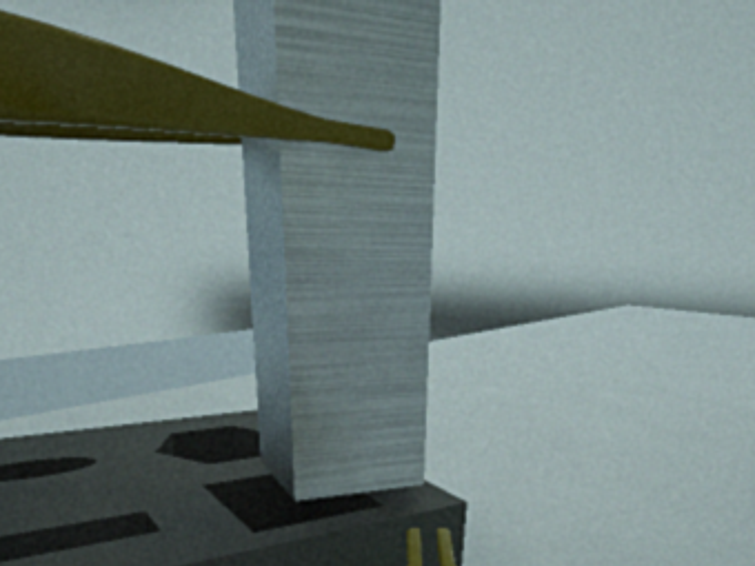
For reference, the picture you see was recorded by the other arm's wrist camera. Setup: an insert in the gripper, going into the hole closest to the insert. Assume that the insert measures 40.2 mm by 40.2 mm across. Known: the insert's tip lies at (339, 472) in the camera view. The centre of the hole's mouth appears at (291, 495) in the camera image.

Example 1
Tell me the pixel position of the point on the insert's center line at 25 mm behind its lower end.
(337, 393)
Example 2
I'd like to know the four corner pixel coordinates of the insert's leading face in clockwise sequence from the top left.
(260, 461), (374, 449), (424, 484), (294, 500)
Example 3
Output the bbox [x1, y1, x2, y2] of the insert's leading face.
[260, 449, 424, 500]
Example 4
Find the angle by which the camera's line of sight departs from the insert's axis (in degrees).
72
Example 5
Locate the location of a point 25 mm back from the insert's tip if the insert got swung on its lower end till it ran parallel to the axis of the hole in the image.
(339, 393)
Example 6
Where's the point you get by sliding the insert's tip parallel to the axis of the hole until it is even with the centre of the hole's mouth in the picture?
(339, 485)
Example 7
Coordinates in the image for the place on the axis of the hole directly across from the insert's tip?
(290, 481)
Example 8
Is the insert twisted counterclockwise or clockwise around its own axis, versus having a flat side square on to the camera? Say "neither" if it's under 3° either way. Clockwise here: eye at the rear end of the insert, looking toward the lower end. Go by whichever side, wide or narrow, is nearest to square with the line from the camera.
Counterclockwise
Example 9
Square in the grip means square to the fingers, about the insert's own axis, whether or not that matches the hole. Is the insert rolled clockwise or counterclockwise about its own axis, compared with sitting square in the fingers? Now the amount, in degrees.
0°
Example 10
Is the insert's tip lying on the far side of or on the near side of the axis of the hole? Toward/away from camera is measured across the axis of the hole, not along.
Far side
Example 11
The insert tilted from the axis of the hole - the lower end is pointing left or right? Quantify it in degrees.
1° right
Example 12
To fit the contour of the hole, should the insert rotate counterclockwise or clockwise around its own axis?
Counterclockwise
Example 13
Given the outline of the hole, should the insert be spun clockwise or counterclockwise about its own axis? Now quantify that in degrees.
9° counterclockwise
